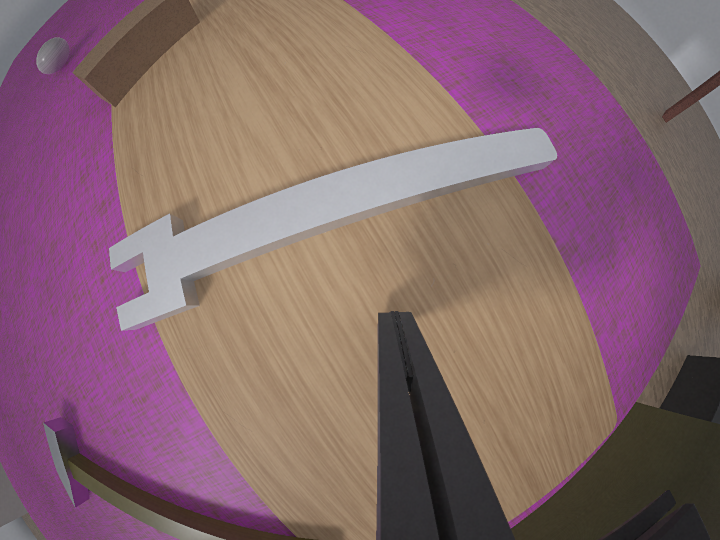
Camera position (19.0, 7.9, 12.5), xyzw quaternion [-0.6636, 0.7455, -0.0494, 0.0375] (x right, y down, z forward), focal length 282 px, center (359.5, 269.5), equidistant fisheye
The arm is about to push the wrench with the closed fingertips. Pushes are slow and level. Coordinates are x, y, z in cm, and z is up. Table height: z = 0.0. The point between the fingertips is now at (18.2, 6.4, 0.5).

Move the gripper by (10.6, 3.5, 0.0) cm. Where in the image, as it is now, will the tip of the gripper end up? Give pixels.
(297, 117)

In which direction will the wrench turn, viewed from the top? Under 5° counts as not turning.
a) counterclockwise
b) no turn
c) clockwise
a

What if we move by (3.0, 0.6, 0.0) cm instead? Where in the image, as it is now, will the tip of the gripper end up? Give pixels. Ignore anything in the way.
(371, 251)
